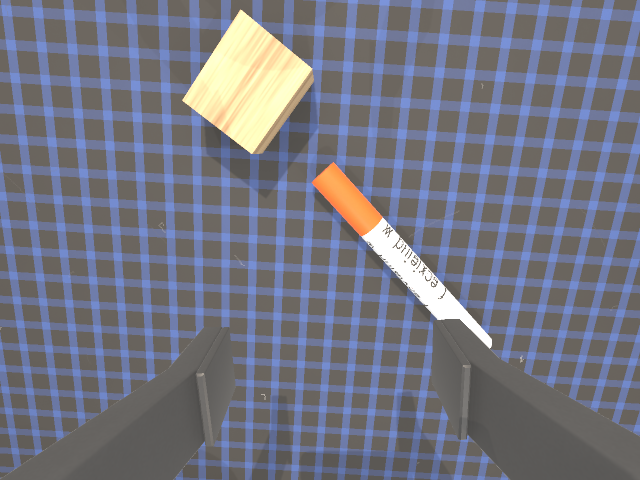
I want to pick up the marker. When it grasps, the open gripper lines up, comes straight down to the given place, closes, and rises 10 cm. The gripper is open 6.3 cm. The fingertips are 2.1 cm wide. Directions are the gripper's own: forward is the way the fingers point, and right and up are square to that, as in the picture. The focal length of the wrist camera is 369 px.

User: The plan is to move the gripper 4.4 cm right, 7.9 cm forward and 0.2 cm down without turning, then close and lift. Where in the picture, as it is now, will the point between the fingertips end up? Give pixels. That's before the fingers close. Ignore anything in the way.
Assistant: (412, 274)

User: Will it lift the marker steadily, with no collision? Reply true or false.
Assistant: false
